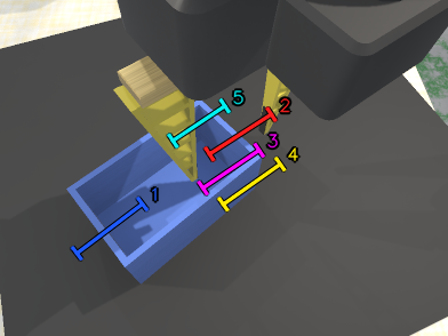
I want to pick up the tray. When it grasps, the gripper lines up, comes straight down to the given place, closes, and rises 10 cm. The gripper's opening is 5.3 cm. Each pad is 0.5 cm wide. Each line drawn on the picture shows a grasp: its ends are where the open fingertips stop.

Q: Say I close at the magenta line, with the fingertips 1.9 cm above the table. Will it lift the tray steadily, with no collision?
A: Yes
